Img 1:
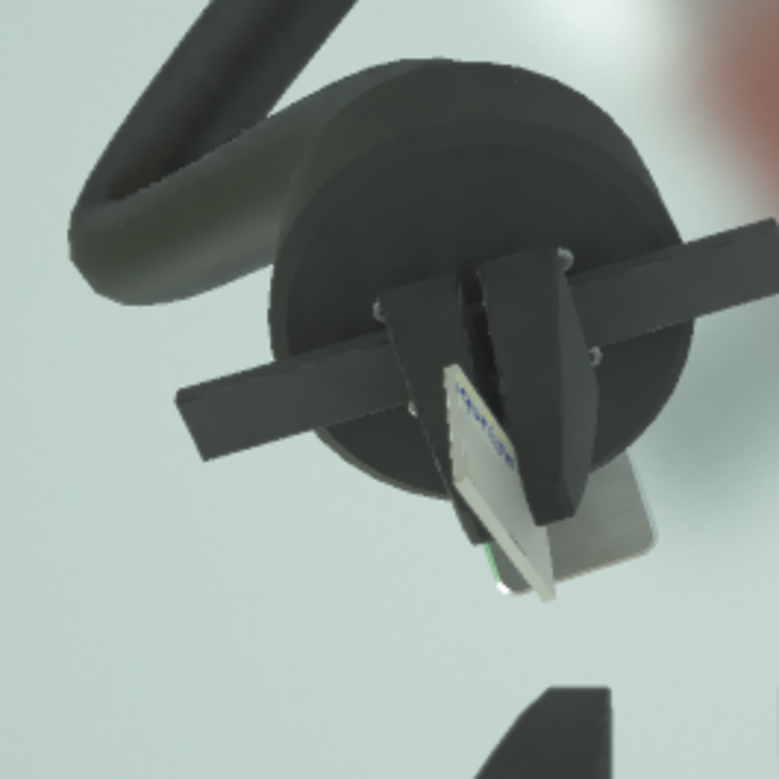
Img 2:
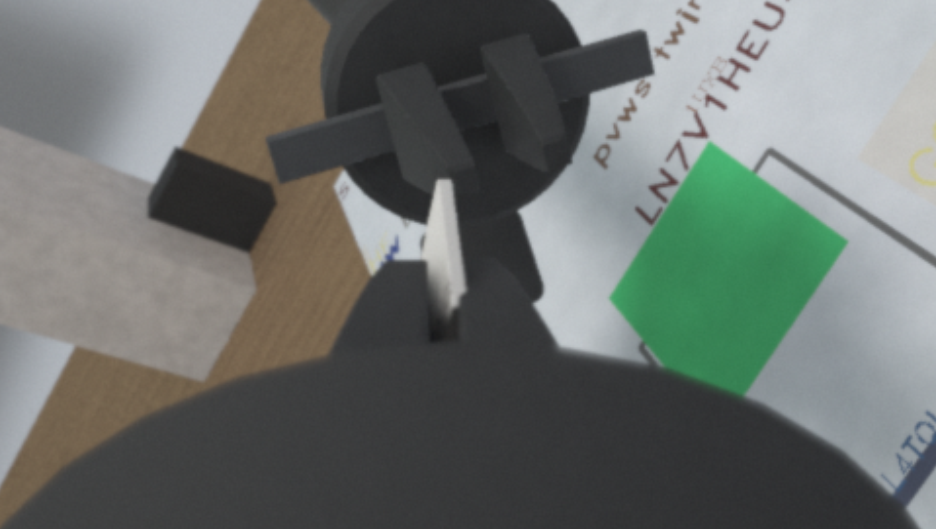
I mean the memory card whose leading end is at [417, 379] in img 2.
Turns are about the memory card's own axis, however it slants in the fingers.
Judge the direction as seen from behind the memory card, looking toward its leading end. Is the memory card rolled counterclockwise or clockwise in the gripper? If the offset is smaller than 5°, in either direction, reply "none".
none

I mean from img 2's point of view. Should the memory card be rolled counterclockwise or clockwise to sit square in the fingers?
clockwise

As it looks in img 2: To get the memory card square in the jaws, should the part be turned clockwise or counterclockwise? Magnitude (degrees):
4° clockwise

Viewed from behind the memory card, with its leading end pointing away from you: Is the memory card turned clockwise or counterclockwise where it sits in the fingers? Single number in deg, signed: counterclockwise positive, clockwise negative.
4

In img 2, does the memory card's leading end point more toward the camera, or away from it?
away
